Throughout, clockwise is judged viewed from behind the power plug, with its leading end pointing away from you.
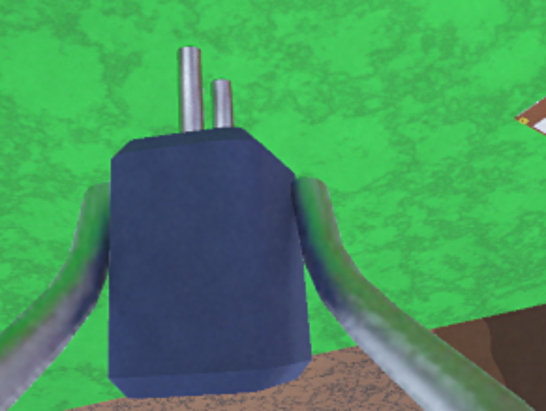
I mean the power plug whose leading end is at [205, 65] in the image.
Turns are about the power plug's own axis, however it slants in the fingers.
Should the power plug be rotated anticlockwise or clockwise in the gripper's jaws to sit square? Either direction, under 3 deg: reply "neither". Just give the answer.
clockwise
